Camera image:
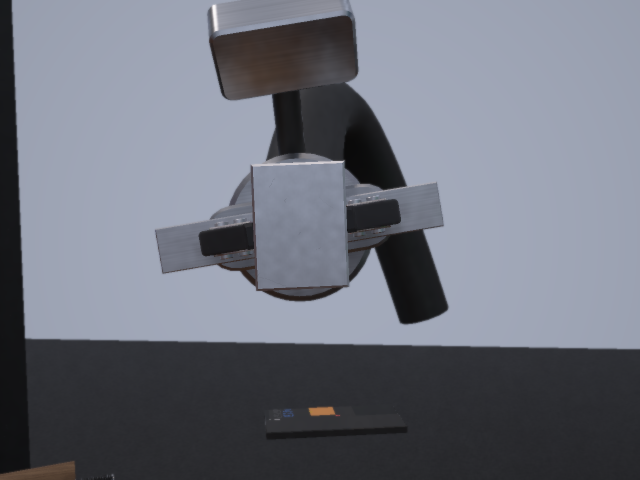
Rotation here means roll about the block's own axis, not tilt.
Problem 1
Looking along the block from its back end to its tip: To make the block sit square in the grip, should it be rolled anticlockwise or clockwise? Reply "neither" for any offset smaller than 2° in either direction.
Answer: Clockwise
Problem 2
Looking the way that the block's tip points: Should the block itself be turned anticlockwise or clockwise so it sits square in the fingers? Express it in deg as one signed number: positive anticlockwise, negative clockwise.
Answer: -7
